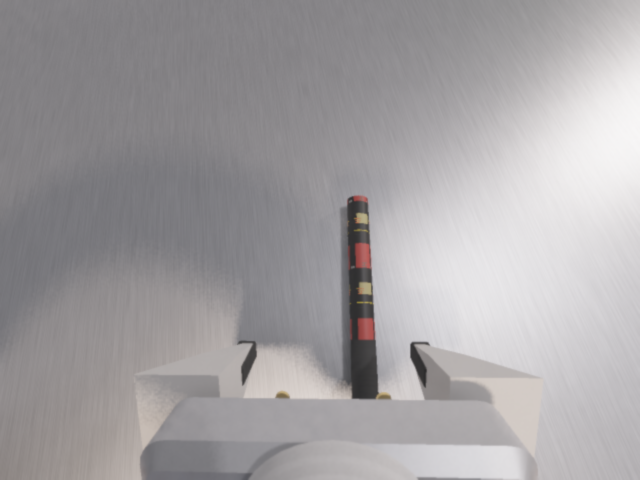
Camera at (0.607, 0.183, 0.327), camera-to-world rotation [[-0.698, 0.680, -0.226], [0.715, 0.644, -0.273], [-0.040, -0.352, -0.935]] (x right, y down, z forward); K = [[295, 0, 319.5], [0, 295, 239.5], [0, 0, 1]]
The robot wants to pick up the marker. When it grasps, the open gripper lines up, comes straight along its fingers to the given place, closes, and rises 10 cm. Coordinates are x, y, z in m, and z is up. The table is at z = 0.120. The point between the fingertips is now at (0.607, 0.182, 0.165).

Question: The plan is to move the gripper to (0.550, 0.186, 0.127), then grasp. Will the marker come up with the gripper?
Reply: Yes

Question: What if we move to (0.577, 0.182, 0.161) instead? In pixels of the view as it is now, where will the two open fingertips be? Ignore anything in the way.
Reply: (298, 308) and (442, 308)

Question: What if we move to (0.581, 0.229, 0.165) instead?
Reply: (357, 381) and (519, 382)

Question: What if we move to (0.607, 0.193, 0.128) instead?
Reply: (282, 363) and (410, 363)
